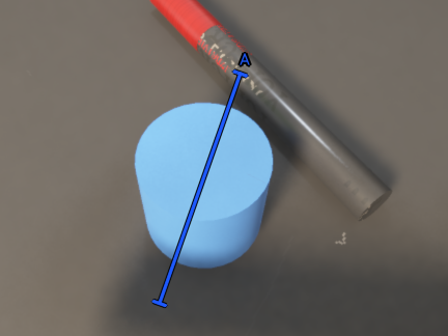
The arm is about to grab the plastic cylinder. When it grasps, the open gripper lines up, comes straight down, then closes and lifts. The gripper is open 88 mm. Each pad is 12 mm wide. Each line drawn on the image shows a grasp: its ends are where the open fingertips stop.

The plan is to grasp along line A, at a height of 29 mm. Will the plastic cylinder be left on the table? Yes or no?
No
